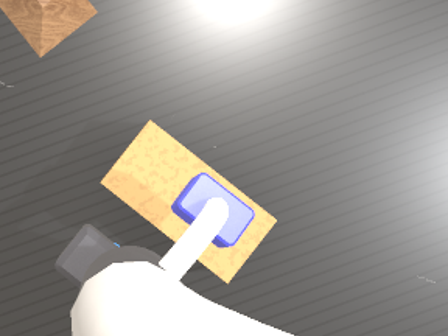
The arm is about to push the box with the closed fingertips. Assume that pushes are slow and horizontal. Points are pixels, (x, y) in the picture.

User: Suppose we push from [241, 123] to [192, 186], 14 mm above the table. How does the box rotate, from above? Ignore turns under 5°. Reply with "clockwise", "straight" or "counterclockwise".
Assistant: straight

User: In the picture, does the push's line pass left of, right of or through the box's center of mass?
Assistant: Through it

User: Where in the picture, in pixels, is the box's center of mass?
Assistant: [184, 198]

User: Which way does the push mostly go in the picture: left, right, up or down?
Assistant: down
